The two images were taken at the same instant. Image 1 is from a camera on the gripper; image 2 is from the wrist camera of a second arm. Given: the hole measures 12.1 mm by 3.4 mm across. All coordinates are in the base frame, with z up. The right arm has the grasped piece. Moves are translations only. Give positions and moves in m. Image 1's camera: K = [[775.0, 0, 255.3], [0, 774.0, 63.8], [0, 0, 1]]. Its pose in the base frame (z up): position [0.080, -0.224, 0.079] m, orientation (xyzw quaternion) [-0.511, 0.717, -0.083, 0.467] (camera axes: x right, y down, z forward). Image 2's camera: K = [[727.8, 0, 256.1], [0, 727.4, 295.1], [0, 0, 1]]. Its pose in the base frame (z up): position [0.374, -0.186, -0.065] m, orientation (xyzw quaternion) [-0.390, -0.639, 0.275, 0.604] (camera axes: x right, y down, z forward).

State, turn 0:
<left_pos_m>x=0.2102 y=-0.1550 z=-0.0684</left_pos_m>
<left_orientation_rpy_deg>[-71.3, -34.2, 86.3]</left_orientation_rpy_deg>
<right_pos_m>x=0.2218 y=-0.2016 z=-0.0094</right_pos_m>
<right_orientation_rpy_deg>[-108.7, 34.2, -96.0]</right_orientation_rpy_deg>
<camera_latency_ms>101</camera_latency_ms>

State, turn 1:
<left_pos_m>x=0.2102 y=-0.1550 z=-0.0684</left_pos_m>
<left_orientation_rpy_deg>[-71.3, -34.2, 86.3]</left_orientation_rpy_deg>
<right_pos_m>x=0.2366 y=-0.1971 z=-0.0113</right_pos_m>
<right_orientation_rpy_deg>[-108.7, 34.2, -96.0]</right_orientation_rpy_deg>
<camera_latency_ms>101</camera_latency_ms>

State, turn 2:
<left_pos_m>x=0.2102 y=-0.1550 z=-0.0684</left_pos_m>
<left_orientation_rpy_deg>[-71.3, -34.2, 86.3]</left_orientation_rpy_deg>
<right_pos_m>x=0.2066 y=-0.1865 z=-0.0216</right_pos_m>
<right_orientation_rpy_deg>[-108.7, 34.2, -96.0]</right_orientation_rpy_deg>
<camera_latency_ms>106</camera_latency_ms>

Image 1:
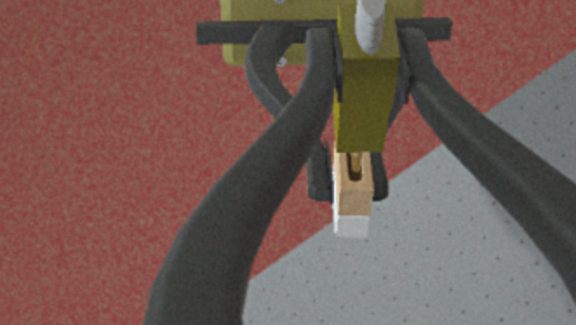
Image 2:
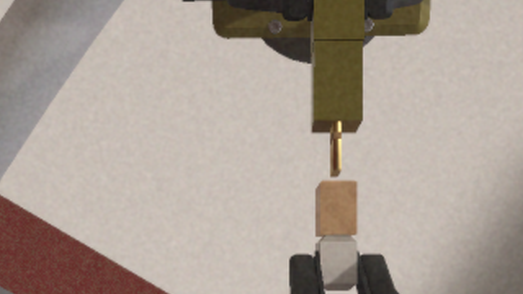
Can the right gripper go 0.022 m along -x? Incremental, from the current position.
x=-0.0220 y=0.0000 z=0.0000
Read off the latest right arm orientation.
[-108.7, 34.2, -96.0]
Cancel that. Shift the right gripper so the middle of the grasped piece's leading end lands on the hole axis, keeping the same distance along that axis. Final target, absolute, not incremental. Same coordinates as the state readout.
x=0.2065 y=-0.1865 z=-0.0216
